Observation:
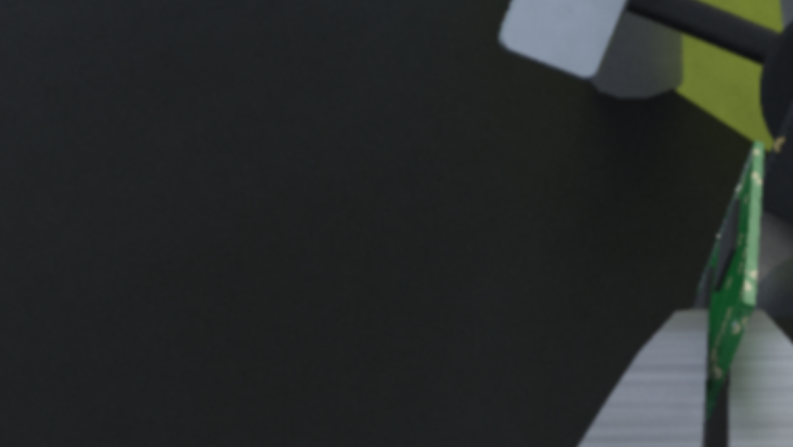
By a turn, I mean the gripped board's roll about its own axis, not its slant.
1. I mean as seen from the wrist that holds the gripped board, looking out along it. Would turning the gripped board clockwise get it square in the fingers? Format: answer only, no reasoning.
No
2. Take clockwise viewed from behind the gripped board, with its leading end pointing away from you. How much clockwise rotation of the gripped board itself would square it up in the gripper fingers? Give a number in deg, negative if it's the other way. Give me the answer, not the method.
-20
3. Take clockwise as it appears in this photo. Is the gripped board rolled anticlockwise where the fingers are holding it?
No
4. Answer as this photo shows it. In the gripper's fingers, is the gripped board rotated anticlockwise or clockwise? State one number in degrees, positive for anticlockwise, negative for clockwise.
-20
